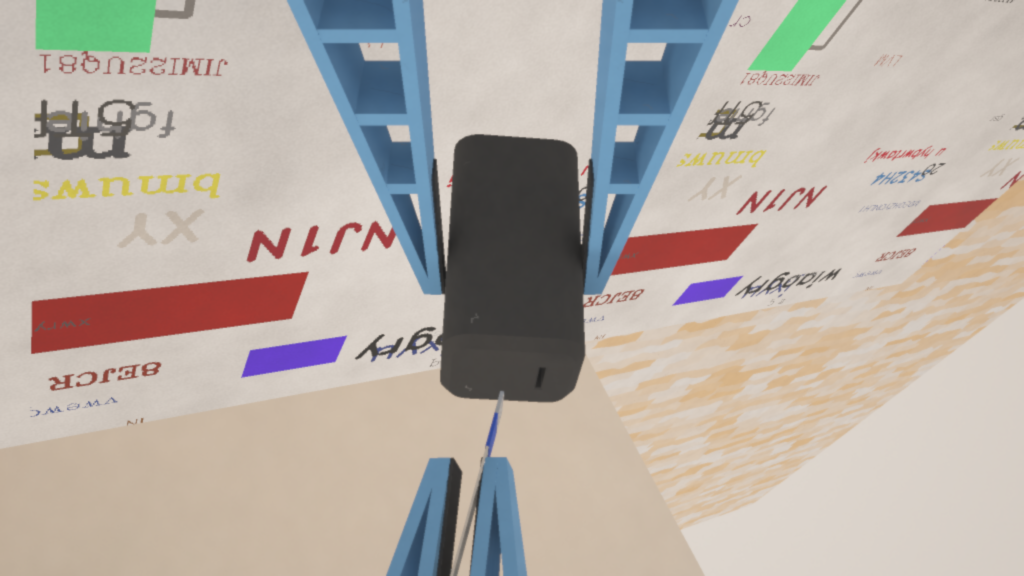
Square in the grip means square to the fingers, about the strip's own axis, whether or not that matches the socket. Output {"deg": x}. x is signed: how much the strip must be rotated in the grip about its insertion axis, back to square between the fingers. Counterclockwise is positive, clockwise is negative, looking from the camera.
{"deg": 14.8}
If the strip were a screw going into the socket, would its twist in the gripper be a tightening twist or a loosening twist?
It would be a tightening twist of 14.8 degrees.
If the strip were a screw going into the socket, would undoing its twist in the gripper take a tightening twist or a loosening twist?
It would take a loosening twist of 14.8 degrees.
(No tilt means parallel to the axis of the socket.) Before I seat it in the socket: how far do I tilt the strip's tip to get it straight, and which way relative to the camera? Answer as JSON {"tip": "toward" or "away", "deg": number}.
{"tip": "toward", "deg": 3.1}
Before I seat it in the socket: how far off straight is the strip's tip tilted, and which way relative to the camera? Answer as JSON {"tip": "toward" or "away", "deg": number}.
{"tip": "away", "deg": 3.1}
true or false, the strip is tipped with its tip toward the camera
false
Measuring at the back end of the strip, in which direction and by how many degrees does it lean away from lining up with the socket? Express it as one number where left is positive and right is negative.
+12.4°
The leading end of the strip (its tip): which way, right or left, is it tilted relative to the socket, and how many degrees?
Right, 12.4°
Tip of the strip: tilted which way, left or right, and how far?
12.4° to the right
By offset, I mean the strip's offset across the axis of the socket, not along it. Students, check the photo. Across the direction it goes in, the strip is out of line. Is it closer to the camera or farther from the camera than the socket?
Closer
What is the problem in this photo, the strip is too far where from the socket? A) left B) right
A
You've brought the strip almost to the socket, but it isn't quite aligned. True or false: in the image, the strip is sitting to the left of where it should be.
True
